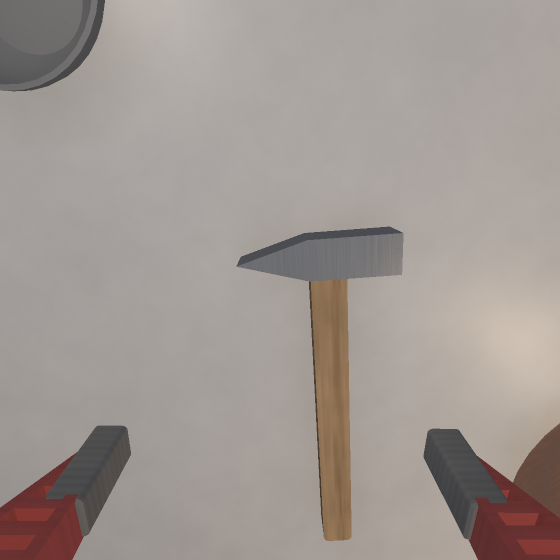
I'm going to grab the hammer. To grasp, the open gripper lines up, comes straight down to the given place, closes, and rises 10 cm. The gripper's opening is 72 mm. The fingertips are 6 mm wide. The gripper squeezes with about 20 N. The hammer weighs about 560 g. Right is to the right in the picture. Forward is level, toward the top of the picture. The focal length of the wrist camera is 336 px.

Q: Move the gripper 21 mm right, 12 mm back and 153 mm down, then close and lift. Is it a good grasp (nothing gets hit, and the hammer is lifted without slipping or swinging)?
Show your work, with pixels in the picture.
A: Open fingertips: (257, 287) and (361, 288)
Their height above the table: 17 mm
Way in: clear.
The fingers overlap it by 4 mm from their tips.
Width at the pads: 24 mm
Once gripped, the pads press on it head-on.
Weight: about 560 g
Center of mass: (332, 279), 5 mm horizontally from the middle of where it's gripped
The pads can hold that.
Answer: Yes

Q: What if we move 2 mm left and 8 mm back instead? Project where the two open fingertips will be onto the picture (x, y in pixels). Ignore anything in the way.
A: (128, 467) and (413, 470)

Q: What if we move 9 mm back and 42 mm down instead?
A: (181, 373) and (375, 375)
